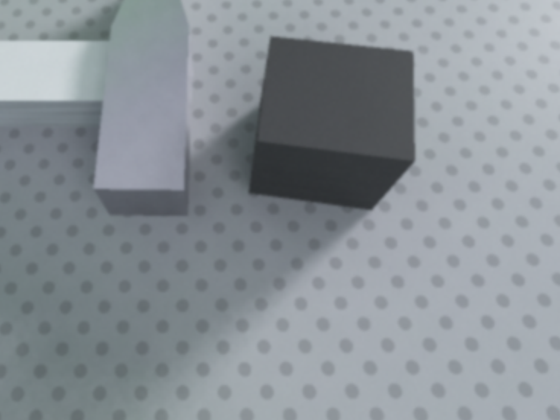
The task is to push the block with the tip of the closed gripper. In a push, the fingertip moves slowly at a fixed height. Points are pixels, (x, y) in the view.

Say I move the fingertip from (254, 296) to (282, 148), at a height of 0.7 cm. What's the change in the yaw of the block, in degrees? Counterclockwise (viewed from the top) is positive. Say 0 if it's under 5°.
-27
